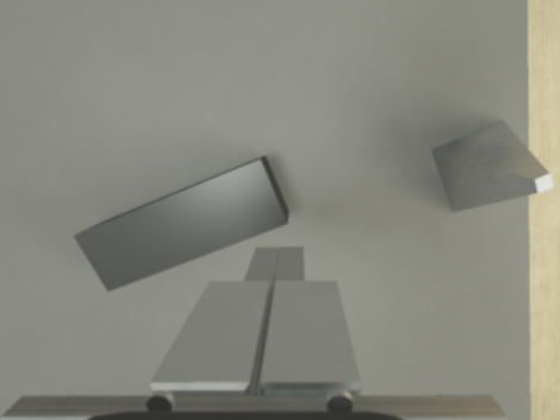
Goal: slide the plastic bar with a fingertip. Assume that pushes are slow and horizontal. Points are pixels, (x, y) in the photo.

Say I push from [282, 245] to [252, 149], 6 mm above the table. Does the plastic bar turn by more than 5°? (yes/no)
yes
